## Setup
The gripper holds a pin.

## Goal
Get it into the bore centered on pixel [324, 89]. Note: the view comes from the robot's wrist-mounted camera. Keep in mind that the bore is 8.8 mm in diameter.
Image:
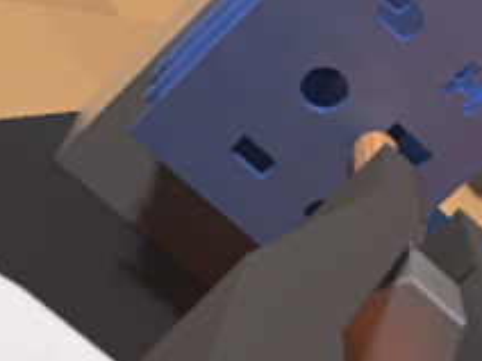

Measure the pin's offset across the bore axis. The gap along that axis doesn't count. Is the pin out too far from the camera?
Yes
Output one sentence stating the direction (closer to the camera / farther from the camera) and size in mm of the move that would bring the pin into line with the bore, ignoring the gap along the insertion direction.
Move it 12 mm closer to the camera.
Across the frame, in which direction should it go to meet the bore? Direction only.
left
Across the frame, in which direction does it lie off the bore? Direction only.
right
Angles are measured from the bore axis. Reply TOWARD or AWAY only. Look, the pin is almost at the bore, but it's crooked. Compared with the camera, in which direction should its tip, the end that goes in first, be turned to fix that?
TOWARD
